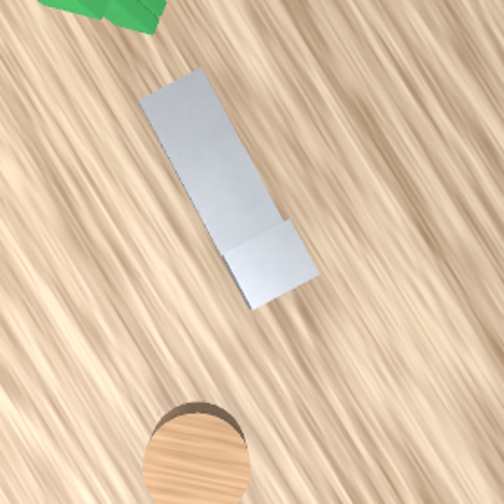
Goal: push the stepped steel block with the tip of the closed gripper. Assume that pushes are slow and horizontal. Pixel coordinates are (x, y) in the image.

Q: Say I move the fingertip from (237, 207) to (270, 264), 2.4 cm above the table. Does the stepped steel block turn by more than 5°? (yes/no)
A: no
